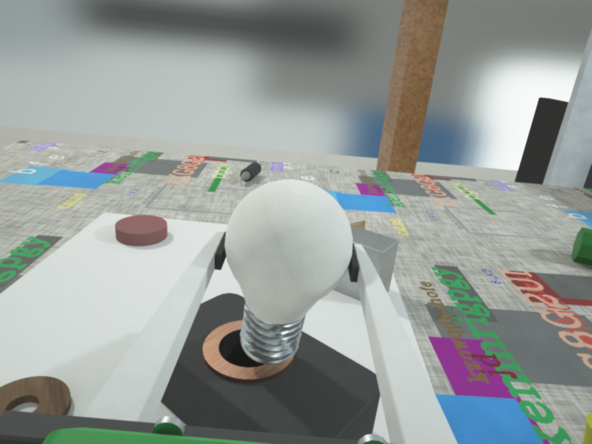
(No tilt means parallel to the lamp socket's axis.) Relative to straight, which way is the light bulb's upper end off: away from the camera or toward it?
Its upper end is off toward the camera.
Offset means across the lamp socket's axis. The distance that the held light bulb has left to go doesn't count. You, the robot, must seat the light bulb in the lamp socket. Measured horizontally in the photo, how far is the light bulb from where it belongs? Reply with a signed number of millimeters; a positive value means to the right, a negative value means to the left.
+8.7 mm
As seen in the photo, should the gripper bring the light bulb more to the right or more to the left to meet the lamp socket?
It should bring it more to the left.
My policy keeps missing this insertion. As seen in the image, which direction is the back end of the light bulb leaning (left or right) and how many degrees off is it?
Right, 4 degrees
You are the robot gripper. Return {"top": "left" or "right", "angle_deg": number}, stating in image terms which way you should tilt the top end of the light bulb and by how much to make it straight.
{"top": "left", "angle_deg": 4}
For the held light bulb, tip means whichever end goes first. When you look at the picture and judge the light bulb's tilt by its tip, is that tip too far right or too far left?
The tip is too far left.
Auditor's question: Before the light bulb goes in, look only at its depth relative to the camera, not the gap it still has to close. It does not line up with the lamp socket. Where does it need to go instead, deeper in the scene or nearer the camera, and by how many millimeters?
Deeper in the scene, 6.1 mm
